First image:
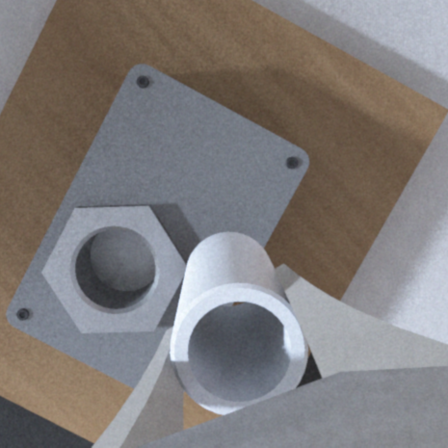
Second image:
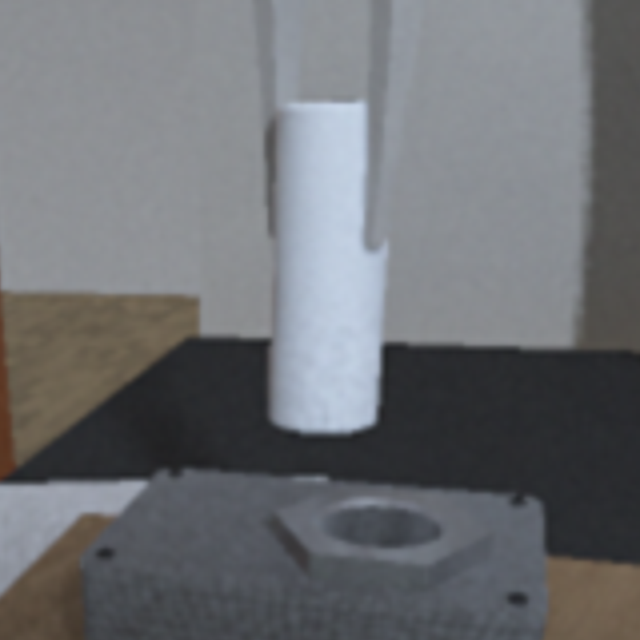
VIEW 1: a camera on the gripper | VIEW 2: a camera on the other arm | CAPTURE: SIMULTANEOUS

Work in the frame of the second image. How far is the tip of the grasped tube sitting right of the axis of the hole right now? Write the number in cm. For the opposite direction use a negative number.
-1.45
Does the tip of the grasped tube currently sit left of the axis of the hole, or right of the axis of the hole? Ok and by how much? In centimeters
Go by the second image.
left, 1.45 cm
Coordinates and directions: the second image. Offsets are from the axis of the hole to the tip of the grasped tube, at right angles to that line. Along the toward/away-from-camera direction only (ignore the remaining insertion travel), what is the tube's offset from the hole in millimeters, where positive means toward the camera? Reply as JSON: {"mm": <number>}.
{"mm": -33.3}
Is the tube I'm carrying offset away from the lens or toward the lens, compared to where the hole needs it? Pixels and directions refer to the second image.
It's offset away from the lens.
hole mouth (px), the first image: [114, 270]
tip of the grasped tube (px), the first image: [229, 274]
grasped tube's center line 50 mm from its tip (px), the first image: [235, 320]
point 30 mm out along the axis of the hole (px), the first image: [97, 291]
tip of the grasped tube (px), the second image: [322, 416]
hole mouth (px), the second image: [380, 521]
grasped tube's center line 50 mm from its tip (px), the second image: [332, 204]
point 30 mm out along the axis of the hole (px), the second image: [389, 389]
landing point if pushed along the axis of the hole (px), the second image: [319, 469]
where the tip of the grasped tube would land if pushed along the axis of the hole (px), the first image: [228, 266]
